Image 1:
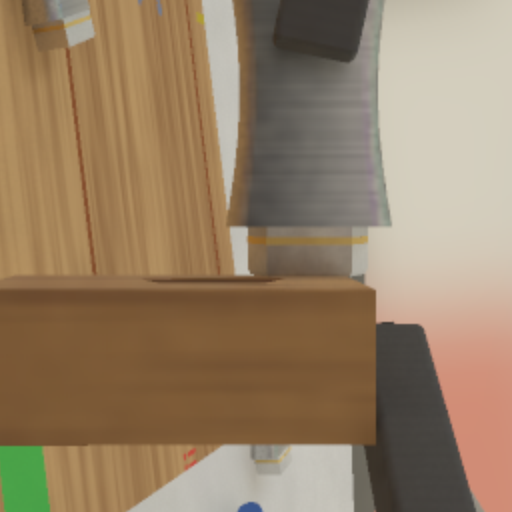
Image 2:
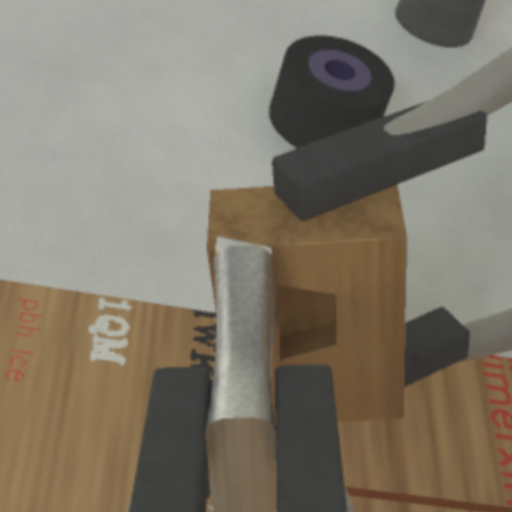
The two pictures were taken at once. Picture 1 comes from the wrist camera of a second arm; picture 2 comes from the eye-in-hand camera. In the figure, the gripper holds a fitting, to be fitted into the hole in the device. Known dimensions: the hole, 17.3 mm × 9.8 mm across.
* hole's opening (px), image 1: [212, 280]
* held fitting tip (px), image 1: [308, 275]
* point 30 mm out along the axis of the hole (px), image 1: [211, 21]
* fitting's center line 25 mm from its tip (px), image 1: [308, 73]
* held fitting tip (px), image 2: [245, 272]
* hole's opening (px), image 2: [307, 322]
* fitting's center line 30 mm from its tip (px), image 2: [243, 415]
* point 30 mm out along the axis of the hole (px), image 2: [315, 466]
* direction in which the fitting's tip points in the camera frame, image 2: [-0.01, -0.65, 0.76]
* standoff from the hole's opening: 0.1 mm
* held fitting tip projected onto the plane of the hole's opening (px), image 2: [245, 271]
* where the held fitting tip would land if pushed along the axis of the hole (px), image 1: [308, 276]
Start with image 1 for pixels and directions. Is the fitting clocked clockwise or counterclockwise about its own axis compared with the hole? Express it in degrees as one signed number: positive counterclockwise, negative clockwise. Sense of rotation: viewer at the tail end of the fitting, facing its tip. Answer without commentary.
-3.1
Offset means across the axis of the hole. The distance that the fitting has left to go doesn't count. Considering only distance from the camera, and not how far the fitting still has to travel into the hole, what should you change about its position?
Move it closer to the camera
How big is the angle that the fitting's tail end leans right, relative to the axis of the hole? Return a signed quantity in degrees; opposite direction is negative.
0.0
